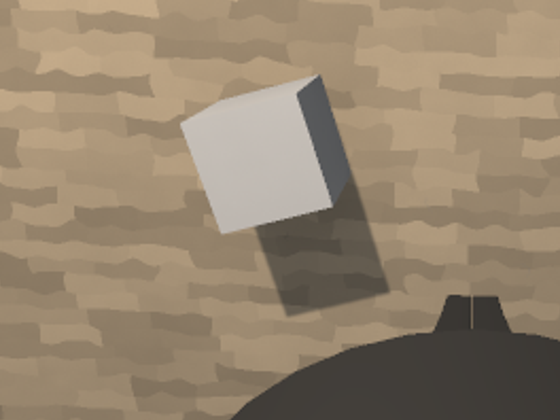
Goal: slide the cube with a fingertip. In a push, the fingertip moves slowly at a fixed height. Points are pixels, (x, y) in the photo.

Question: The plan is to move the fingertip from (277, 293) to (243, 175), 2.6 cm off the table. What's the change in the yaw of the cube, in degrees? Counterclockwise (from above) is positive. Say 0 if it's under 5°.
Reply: -27
